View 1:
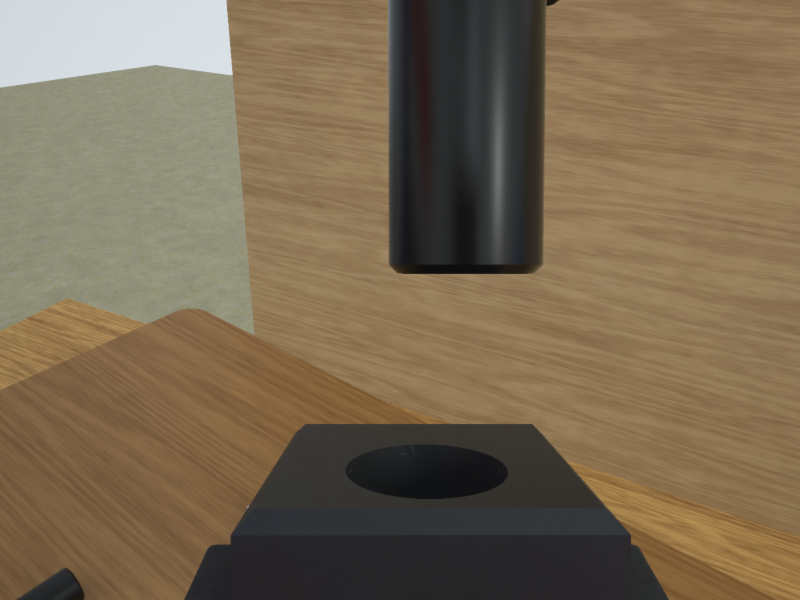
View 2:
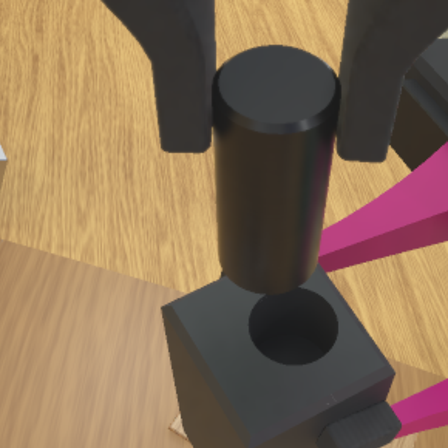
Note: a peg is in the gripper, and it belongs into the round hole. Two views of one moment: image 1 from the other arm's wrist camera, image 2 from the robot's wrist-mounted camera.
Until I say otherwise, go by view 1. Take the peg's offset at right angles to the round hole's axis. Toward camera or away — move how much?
4.0 mm toward the camera.
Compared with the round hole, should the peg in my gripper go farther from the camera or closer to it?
It should go closer to the camera.
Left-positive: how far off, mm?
-4.2 mm
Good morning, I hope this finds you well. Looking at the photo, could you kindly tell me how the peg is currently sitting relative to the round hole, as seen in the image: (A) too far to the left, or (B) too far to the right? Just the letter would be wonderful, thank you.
B
